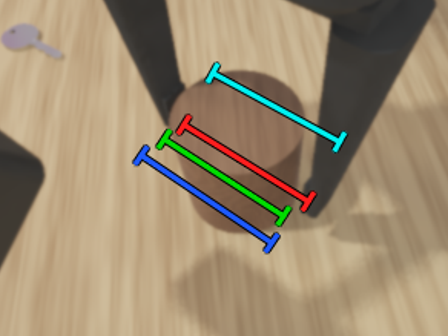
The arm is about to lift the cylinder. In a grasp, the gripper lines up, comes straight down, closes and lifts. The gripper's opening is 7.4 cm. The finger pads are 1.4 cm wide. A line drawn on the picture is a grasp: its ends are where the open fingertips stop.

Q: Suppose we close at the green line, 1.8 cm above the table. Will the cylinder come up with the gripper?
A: Yes
